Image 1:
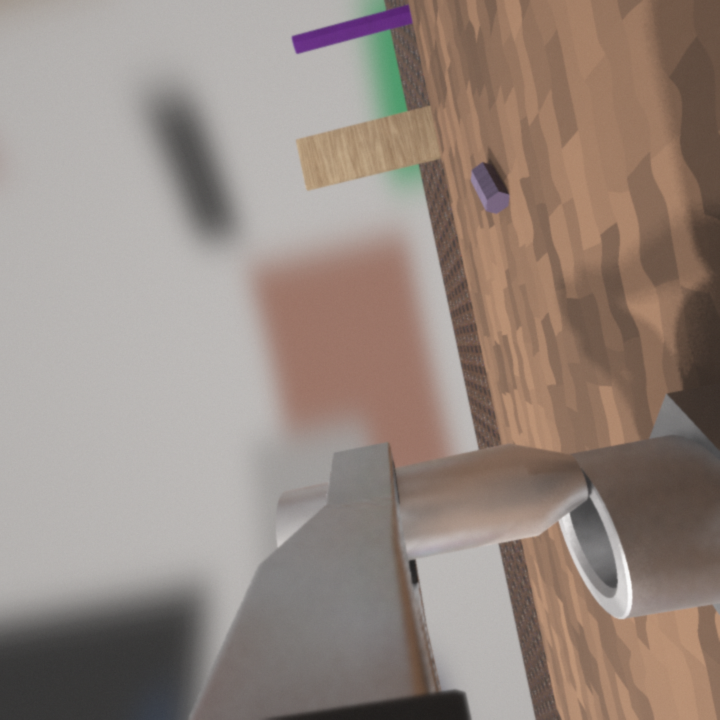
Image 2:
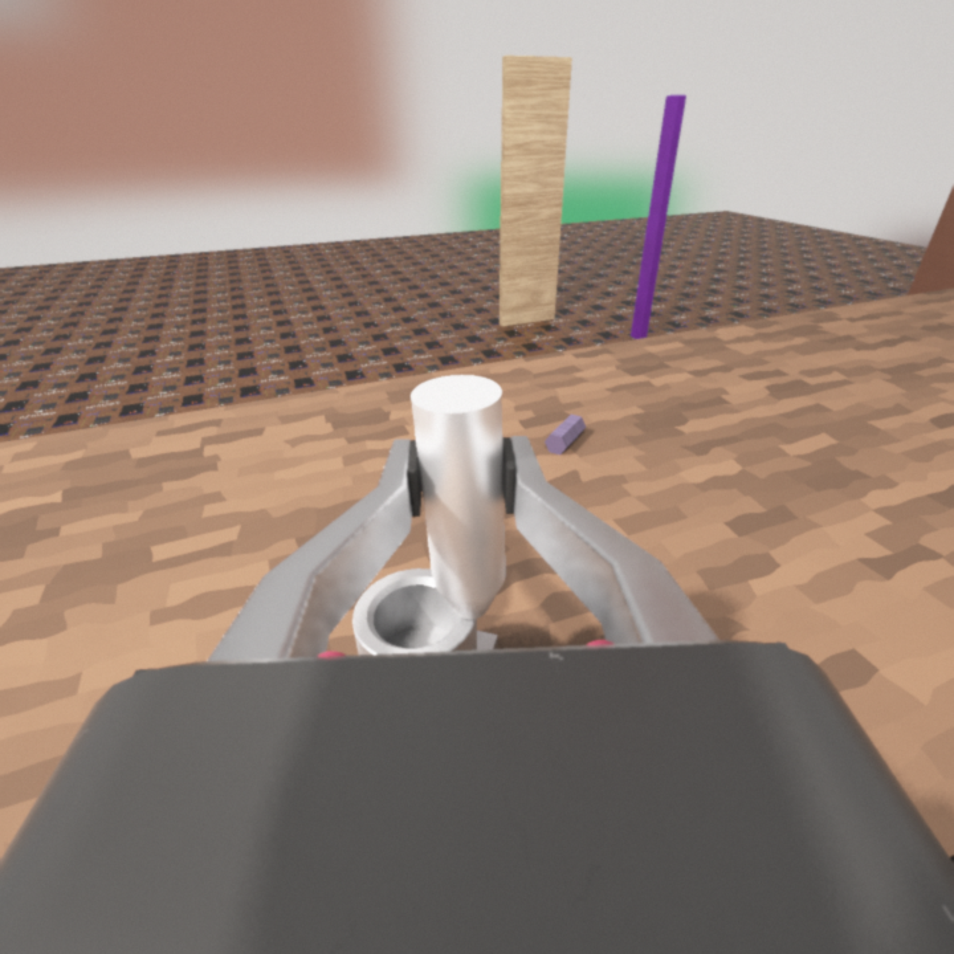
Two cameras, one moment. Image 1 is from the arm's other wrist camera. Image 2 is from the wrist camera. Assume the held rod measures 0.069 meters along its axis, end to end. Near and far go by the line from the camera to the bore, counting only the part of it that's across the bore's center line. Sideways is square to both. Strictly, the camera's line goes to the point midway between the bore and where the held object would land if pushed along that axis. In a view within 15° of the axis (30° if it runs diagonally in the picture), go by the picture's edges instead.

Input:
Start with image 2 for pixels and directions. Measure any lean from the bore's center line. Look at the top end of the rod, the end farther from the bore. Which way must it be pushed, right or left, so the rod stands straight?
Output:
Right
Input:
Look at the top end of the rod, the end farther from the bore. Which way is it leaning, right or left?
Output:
Left
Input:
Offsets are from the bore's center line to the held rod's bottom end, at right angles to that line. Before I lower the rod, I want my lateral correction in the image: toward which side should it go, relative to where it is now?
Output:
The left.
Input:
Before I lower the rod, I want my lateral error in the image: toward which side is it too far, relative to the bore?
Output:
The right.
